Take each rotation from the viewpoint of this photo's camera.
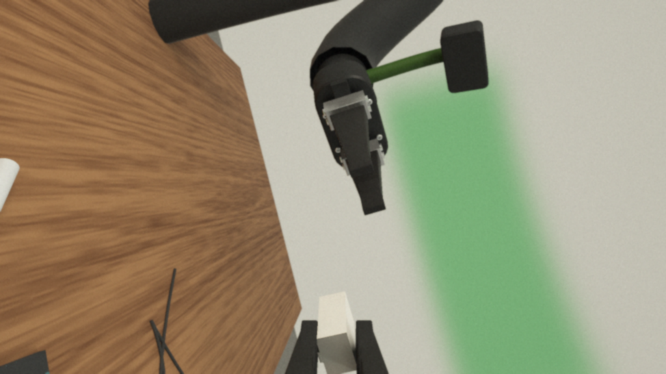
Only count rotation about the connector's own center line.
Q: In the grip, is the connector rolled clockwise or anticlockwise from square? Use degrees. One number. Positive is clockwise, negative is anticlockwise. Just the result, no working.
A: -14.5
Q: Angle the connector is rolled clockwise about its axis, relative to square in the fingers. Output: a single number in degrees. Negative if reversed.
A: -14.5
